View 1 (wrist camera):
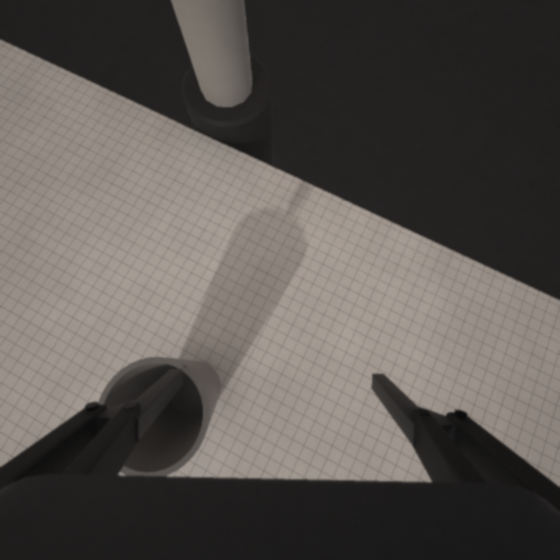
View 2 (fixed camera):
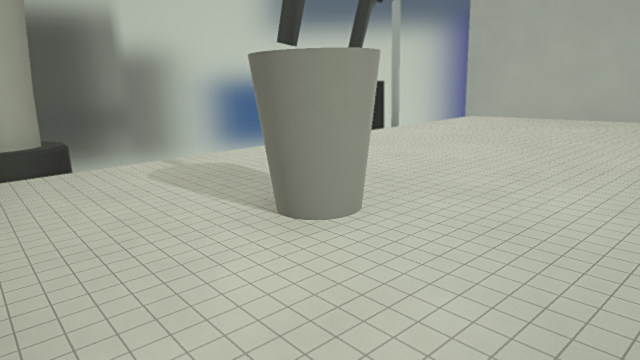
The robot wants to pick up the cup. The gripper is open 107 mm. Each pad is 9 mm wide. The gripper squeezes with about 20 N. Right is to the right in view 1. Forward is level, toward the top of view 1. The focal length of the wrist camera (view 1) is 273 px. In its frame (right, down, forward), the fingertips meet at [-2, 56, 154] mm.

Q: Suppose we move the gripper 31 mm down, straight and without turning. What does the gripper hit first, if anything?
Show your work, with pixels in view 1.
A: Path of the gripper's tip: [277, 379] to [277, 371]
Height above the table: 86 mm to 55 mm
After 7 mm, a finger hits the cup at [186, 374].
Answer: The cup
